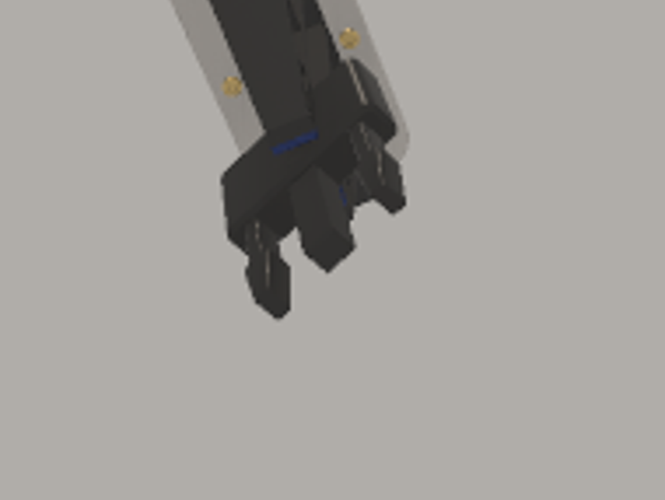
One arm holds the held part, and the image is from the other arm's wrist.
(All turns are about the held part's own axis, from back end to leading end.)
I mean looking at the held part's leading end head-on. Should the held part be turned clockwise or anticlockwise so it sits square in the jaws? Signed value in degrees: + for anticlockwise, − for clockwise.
-23
